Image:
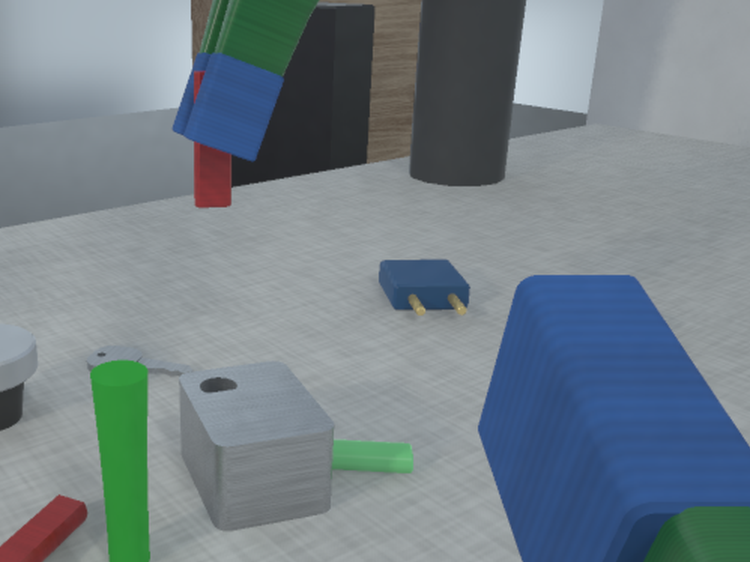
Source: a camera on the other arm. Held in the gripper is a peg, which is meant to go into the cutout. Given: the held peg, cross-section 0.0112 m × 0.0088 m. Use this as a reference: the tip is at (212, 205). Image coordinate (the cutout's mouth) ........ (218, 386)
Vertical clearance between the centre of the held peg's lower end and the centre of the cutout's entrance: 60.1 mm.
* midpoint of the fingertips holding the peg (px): (211, 145)
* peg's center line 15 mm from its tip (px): (212, 155)
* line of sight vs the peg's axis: 79.6°
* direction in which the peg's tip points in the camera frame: [0.00, 0.96, 0.27]
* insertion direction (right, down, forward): [0.01, 0.94, 0.35]
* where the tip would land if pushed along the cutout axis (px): (214, 383)
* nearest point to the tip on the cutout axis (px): (216, 207)
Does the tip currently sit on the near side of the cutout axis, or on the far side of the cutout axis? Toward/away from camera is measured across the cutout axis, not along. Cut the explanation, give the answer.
far side
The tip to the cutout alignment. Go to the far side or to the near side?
near side
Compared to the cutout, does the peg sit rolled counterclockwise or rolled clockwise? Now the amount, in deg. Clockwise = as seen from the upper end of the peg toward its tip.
clockwise, 3.0°
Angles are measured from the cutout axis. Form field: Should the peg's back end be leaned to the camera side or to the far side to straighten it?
The back end should be leaned 5.0° to the camera side.
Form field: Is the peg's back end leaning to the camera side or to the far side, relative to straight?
The back end leans 5.0° to the far side.
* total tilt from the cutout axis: 5.1°
